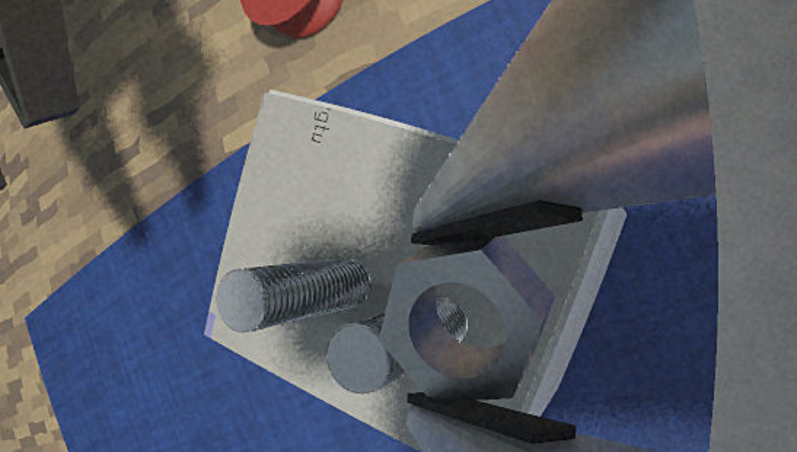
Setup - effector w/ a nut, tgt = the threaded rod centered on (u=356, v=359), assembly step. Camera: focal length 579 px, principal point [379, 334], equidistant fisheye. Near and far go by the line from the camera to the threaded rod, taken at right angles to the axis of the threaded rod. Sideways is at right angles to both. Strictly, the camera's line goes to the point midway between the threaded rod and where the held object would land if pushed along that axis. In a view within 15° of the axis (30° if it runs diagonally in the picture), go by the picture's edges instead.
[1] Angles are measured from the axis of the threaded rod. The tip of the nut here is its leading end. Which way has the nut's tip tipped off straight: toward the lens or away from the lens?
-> Toward the lens, by 4.9°.
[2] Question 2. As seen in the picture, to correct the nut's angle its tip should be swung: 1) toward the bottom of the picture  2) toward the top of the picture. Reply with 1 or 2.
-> 1
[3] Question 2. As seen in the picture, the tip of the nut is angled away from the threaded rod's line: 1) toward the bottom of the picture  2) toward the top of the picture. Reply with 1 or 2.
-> 2
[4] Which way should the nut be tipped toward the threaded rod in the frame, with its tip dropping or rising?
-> dropping
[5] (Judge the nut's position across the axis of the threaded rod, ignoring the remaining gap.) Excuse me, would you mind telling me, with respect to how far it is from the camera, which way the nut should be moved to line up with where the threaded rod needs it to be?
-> Farther from the camera
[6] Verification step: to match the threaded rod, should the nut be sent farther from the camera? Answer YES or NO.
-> YES
